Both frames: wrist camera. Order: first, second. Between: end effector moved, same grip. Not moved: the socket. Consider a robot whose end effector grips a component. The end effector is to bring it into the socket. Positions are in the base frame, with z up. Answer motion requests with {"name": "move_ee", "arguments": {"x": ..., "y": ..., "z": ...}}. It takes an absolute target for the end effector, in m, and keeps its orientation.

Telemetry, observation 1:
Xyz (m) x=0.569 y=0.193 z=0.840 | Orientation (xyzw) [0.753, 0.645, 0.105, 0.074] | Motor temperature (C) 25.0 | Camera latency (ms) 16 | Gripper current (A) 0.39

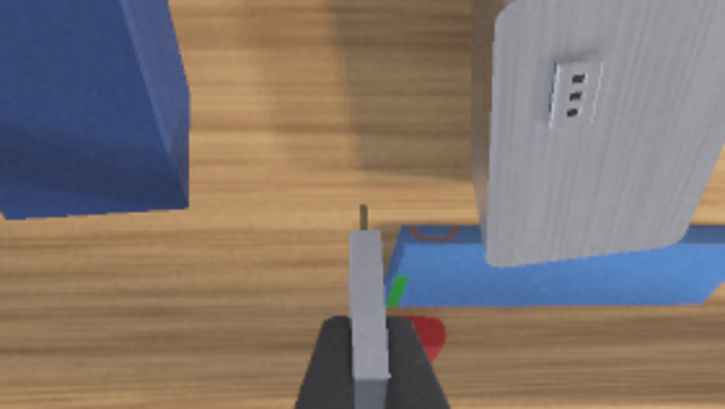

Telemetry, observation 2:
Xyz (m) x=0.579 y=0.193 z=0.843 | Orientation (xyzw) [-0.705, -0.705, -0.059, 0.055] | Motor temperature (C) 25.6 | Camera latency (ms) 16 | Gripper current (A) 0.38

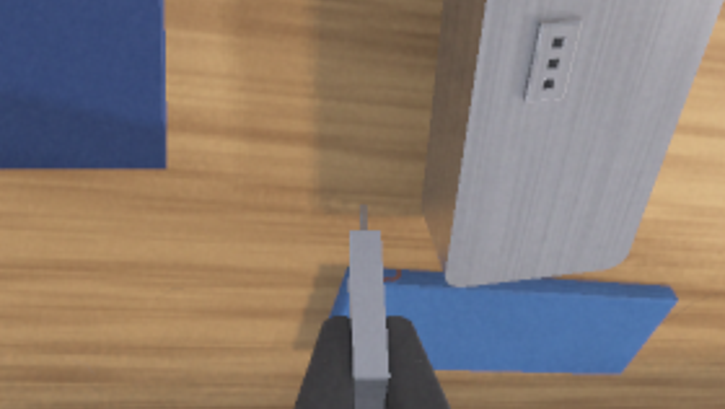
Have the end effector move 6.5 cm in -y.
{"name": "move_ee", "arguments": {"x": 0.579, "y": 0.128, "z": 0.843}}

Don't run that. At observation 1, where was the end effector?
x=0.569 y=0.193 z=0.840

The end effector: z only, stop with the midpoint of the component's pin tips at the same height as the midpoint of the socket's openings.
{"name": "move_ee", "arguments": {"x": 0.579, "y": 0.193, "z": 0.836}}
